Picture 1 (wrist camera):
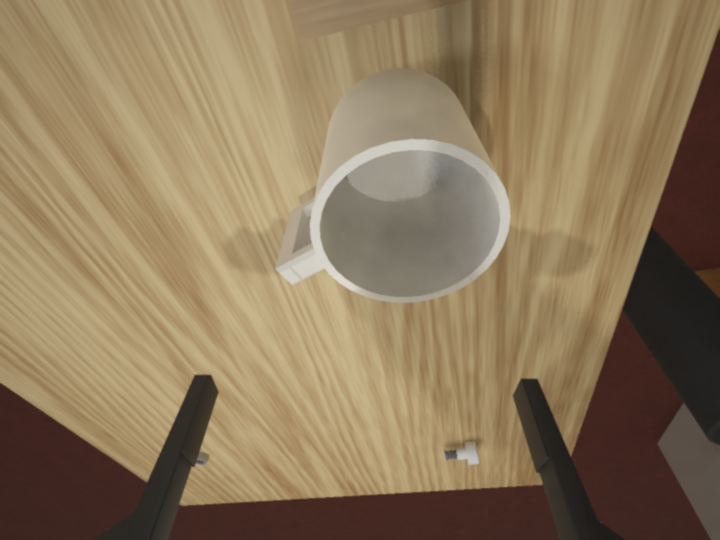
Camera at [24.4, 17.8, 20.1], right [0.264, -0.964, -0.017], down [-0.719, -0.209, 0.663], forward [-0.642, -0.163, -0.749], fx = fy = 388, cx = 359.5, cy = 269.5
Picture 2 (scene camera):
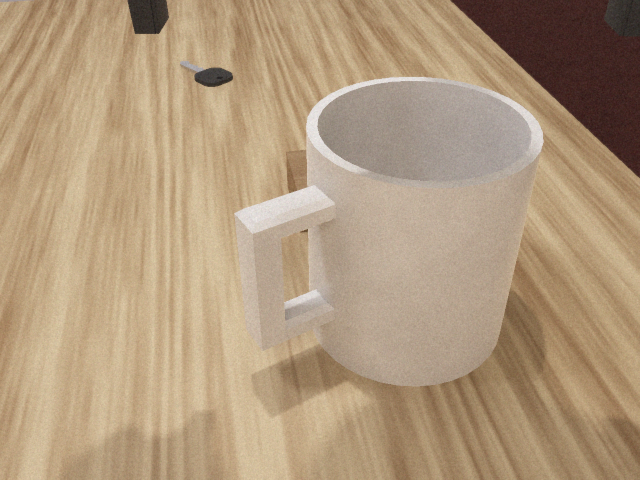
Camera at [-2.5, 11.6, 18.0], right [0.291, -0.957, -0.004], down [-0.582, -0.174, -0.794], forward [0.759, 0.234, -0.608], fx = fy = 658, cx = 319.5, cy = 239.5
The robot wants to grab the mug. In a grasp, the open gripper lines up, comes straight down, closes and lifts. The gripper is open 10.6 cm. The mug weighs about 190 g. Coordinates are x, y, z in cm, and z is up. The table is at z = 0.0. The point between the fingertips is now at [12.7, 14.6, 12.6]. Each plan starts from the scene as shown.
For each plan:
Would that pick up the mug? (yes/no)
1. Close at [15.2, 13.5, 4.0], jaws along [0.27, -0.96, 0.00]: yes
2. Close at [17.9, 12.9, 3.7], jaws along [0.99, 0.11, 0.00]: yes
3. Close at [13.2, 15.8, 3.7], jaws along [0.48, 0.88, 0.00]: yes
